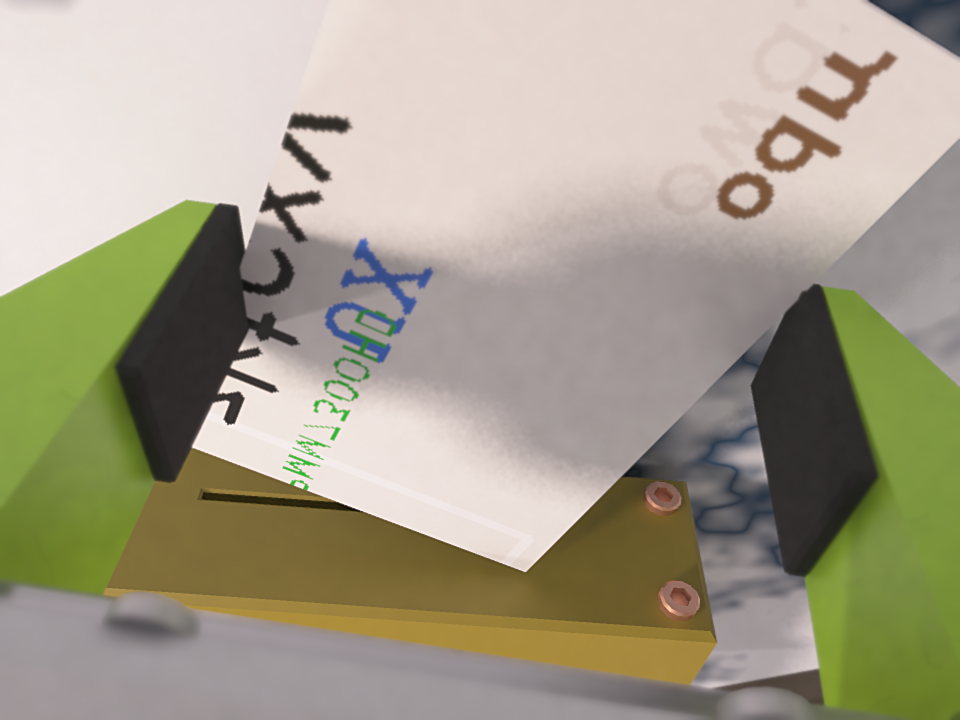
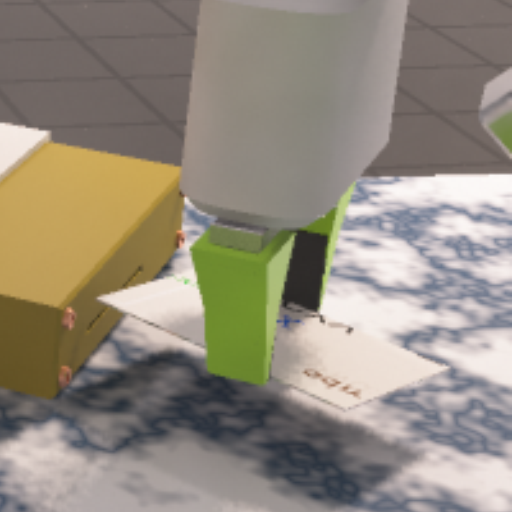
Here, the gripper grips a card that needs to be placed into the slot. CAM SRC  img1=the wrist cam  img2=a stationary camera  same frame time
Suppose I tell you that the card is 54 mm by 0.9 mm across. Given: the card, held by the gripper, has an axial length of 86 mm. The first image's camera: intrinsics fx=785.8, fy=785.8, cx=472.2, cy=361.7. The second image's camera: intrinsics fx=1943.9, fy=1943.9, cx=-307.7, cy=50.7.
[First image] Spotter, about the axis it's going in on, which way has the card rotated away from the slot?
Clockwise

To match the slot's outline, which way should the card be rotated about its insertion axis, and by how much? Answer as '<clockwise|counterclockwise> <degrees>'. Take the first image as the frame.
counterclockwise 5

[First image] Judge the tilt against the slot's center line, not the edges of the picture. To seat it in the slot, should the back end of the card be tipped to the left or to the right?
left

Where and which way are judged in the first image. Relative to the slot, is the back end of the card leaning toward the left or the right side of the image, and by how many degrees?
Toward the right side, 21 degrees

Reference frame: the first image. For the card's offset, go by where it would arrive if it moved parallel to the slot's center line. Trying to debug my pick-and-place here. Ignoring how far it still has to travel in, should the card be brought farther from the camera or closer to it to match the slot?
Farther

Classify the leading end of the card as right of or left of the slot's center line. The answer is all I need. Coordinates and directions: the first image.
left

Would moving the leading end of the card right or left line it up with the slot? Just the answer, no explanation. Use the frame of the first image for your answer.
right
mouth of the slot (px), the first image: (370, 506)
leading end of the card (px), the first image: (362, 509)
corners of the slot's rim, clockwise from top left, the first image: (208, 490), (531, 515), (531, 522), (205, 498)
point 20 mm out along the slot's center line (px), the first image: (368, 427)
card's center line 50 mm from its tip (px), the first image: (522, 262)
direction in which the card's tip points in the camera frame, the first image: [-0.43, 0.64, 0.64]
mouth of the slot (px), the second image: (115, 298)
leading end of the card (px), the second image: (150, 283)
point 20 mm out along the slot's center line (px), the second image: (177, 312)
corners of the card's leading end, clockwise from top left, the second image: (98, 296), (200, 267), (200, 270), (97, 299)
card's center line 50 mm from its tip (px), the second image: (288, 341)
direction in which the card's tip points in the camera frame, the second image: [-0.63, -0.26, 0.73]
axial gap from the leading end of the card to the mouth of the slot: 10.7 mm
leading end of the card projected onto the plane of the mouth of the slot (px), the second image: (117, 275)
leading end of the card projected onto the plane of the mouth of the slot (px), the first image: (363, 548)

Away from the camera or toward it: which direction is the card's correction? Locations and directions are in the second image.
Away from the camera.

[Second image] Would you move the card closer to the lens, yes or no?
No
